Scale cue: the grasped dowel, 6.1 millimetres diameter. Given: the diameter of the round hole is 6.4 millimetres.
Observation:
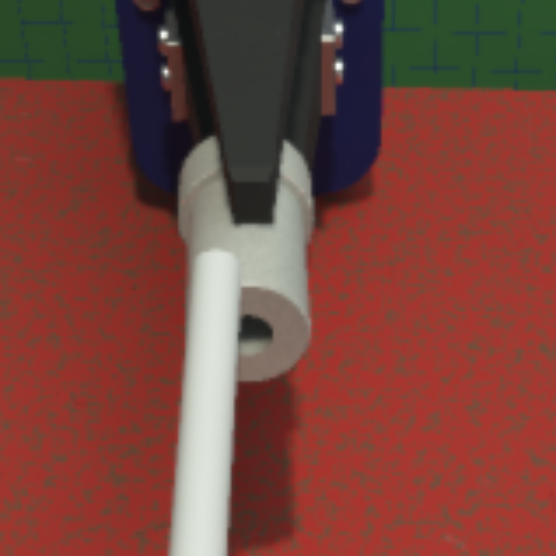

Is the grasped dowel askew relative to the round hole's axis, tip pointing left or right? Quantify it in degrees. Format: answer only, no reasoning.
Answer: 2.7° right
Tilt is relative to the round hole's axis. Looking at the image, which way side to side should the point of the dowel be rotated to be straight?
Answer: Left
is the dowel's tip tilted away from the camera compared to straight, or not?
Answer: no
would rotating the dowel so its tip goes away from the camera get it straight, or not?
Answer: yes
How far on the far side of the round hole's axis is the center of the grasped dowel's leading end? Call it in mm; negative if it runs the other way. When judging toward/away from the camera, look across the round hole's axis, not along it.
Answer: -11.4
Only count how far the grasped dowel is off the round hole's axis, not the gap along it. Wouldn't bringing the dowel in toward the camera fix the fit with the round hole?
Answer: No
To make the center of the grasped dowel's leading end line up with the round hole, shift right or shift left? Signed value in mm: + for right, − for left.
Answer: 3.8
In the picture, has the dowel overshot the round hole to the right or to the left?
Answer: It has overshot to the left.
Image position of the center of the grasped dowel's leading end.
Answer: (217, 264)
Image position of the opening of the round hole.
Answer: (248, 335)
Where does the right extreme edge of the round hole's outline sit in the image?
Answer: (273, 335)
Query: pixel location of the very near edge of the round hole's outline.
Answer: (248, 315)
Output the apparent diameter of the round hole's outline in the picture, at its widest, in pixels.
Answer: 50
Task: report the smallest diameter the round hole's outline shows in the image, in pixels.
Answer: 39
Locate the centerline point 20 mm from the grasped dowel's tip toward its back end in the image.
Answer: (208, 391)
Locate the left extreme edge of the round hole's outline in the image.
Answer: (223, 335)
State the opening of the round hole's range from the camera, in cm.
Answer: 19.3 cm
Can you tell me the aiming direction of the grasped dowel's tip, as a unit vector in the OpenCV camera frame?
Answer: [-0.01, -0.77, 0.63]
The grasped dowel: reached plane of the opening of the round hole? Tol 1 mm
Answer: yes
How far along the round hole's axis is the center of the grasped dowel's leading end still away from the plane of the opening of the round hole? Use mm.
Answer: 0.6 mm
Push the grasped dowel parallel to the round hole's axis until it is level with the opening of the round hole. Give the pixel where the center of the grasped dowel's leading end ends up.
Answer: (217, 261)
